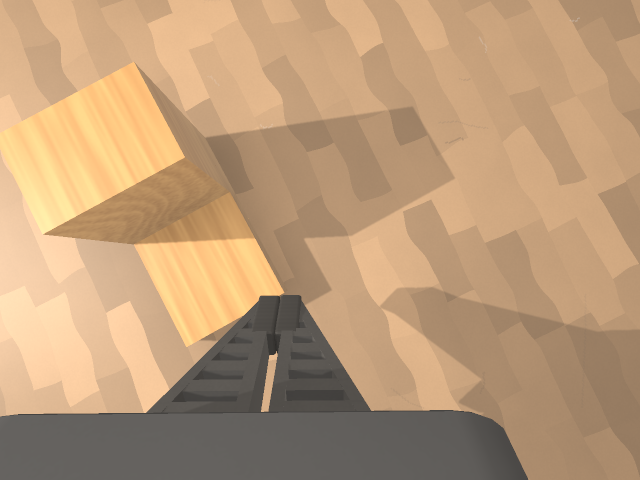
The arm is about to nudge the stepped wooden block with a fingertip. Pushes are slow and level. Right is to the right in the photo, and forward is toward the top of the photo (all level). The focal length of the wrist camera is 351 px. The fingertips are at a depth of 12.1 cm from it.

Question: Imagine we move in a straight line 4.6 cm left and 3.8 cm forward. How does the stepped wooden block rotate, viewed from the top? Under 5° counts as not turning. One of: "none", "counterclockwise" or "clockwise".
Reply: none

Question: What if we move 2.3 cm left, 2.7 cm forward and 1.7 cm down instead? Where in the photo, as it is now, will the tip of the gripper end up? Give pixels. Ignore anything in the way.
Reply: [230, 233]

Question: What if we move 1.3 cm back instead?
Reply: [280, 342]

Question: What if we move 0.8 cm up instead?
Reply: [278, 308]

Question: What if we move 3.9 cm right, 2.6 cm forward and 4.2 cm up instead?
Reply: [430, 211]

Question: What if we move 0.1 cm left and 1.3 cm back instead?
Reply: [277, 344]

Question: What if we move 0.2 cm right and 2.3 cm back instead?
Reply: [285, 375]
